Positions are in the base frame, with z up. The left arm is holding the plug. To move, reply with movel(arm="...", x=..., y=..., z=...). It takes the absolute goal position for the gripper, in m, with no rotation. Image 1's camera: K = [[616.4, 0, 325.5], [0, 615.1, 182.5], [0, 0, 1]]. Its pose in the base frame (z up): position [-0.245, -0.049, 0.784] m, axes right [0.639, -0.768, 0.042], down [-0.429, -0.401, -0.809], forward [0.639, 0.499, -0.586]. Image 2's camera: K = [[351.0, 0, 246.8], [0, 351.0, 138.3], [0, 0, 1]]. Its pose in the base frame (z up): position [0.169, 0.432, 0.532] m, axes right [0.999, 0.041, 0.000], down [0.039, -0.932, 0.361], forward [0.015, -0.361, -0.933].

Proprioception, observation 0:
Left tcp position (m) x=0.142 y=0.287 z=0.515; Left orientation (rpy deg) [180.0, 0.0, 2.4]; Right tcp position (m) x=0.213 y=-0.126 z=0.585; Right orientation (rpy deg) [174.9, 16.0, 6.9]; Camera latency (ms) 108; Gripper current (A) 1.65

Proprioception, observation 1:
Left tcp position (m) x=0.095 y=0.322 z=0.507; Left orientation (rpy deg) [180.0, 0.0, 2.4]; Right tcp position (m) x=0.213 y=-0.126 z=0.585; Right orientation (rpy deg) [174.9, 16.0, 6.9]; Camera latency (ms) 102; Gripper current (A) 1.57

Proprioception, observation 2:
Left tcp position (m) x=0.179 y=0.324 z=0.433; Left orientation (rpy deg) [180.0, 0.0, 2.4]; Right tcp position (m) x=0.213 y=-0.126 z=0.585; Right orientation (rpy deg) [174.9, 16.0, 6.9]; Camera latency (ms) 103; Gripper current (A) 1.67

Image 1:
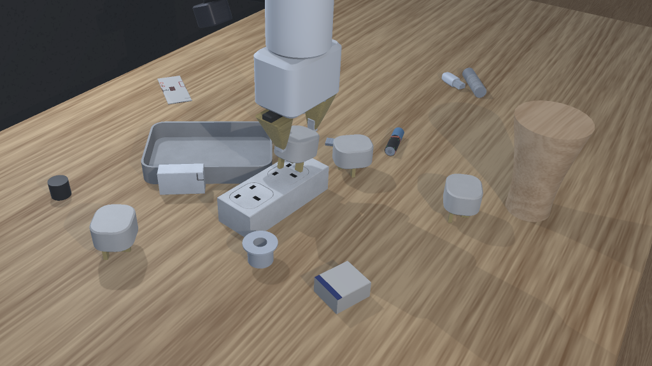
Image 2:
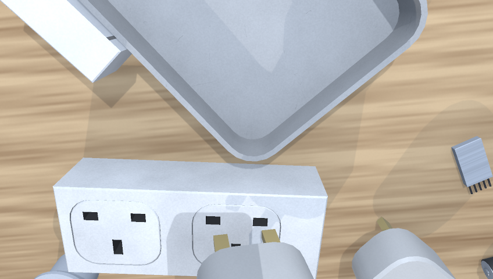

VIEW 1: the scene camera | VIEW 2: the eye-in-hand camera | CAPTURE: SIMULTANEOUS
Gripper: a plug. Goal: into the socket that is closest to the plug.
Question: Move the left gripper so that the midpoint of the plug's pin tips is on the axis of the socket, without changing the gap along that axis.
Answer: movel(arm="left", x=0.175, y=0.328, z=0.433)
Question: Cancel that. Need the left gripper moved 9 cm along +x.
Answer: movel(arm="left", x=0.269, y=0.324, z=0.433)
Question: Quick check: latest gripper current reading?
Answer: 1.67 A
